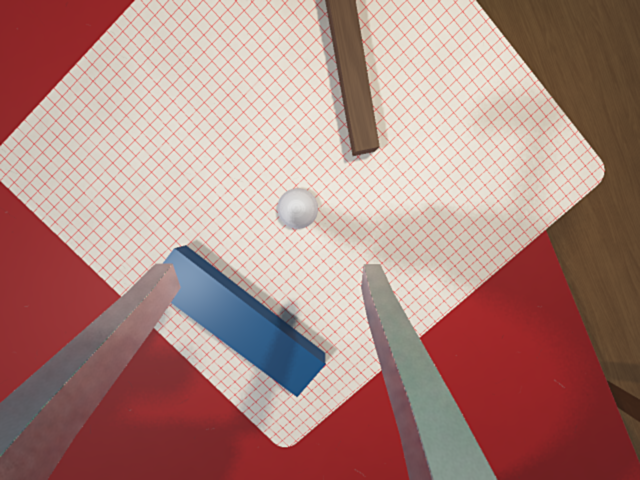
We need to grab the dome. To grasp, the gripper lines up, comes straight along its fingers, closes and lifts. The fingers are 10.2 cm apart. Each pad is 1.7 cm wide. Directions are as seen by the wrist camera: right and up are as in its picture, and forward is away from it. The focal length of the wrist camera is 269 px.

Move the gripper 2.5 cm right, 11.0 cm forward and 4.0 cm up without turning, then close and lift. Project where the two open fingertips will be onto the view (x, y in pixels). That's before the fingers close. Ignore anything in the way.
[263, 219] and [370, 219]

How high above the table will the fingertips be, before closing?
1.1 cm

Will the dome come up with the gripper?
No

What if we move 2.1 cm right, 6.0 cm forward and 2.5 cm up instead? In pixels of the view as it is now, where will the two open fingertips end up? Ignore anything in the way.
[245, 233] and [376, 233]

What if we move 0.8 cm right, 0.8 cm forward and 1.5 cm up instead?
[198, 247] and [374, 248]
